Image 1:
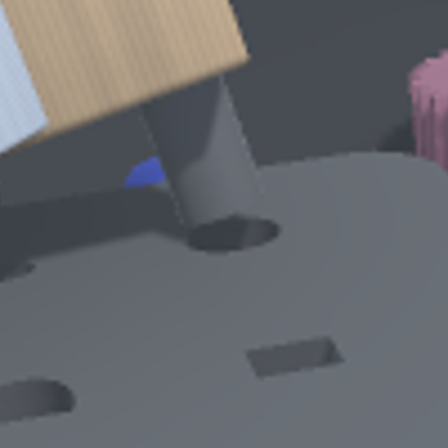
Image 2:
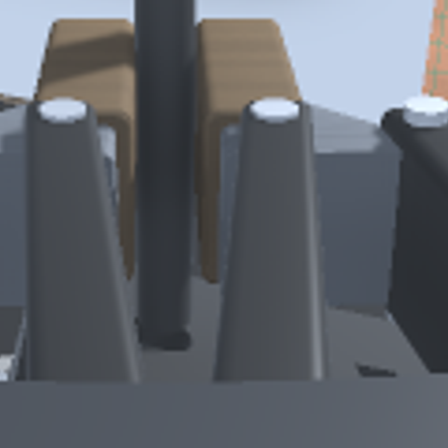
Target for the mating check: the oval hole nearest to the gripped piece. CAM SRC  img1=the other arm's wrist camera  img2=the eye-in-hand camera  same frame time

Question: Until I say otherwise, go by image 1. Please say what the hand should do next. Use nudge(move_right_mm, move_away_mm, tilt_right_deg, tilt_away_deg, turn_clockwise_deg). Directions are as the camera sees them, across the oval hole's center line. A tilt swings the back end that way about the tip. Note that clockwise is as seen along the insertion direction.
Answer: nudge(0.7, -0.3, 15, -13, 0)
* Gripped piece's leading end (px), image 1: (224, 210)
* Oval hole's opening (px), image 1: (232, 234)
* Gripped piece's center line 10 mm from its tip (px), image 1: (195, 132)
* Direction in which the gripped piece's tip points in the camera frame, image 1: [0.31, 0.89, 0.33]
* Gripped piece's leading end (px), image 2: (164, 312)
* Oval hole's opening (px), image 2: (160, 333)
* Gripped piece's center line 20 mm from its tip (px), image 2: (165, 173)
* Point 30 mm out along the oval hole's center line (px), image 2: (223, 116)
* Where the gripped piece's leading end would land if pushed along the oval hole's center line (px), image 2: (157, 334)
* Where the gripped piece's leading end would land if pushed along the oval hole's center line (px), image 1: (226, 234)

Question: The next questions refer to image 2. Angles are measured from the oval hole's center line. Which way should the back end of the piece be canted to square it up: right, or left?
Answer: It should be canted right.

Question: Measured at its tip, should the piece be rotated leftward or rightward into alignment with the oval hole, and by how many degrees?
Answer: Leftward, 13°

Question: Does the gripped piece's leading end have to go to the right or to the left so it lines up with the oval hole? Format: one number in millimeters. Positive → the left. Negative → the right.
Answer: 0

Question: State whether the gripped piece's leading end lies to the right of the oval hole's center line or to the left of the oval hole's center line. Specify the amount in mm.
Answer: 0 mm
